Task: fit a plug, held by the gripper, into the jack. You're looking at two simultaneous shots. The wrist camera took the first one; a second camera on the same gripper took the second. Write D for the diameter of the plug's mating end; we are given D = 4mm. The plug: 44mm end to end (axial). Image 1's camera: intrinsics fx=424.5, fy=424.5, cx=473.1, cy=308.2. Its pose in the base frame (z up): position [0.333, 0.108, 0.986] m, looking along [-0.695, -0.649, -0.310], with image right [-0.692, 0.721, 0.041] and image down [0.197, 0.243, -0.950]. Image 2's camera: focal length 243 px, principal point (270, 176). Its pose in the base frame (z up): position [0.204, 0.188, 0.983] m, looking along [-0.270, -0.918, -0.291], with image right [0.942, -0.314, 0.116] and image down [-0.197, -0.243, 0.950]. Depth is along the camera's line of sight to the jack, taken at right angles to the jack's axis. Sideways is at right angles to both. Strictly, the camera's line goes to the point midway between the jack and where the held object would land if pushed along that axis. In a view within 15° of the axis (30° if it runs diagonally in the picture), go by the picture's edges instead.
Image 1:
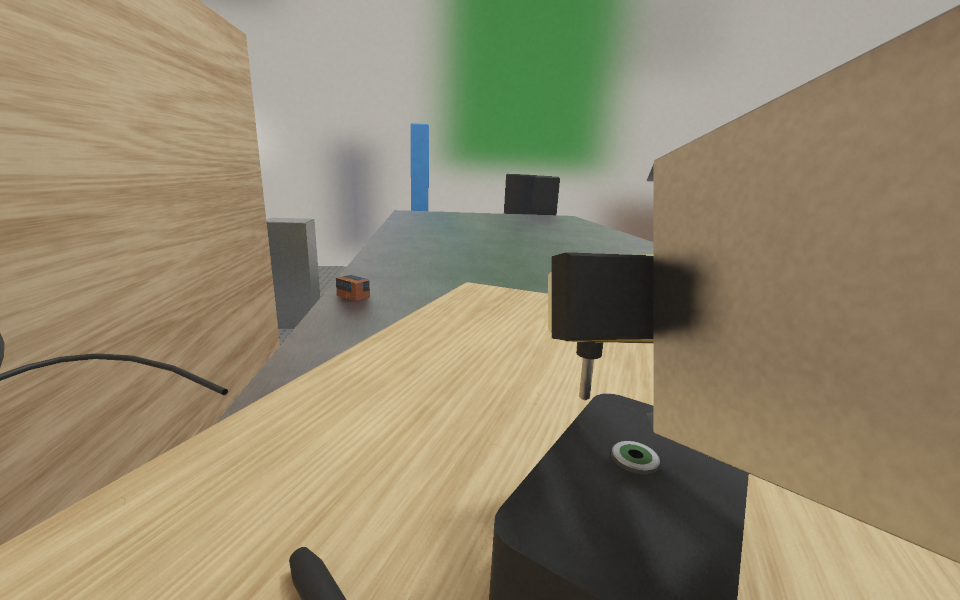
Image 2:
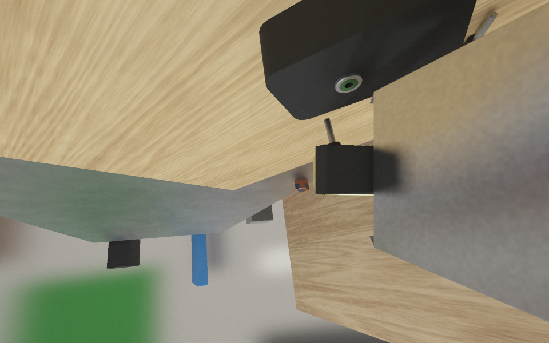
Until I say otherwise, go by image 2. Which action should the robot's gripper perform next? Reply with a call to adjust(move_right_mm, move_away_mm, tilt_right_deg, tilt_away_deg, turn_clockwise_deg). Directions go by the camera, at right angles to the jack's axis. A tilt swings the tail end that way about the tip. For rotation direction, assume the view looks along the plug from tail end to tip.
adjust(15.9, -25.6, -2, -1, 0)
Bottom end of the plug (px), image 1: (584, 398)
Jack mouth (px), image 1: (635, 454)
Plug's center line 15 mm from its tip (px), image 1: (588, 361)
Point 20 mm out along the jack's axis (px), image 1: (646, 396)
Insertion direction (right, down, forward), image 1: [-0.04, 0.95, 0.31]
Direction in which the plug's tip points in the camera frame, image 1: [-0.01, 0.94, 0.33]
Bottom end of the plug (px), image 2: (326, 119)
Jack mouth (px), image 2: (348, 85)
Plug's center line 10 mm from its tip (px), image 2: (330, 133)
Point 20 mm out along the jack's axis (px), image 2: (357, 118)
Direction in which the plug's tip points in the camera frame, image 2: [-0.16, -0.94, 0.29]
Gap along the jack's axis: 2 mm
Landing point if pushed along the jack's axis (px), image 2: (326, 116)
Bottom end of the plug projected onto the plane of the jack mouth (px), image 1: (583, 403)
